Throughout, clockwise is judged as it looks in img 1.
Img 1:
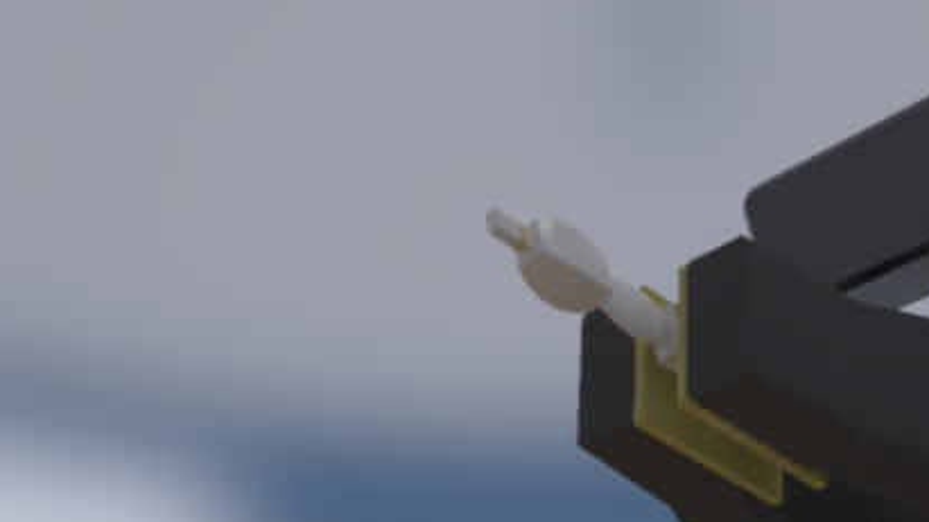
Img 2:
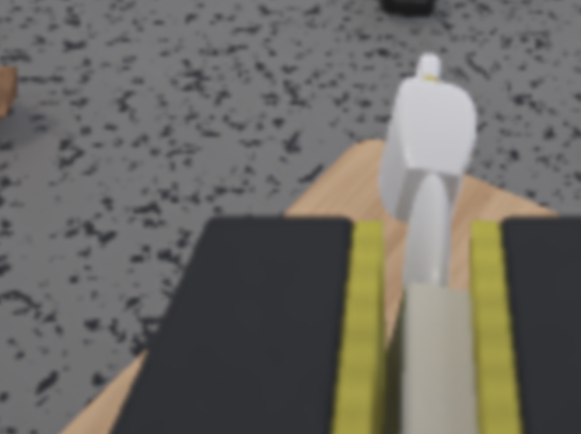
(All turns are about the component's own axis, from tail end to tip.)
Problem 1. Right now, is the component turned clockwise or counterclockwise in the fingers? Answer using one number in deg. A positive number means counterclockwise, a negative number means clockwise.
+12
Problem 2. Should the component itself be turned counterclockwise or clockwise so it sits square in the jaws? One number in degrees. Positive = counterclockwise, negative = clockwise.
-12
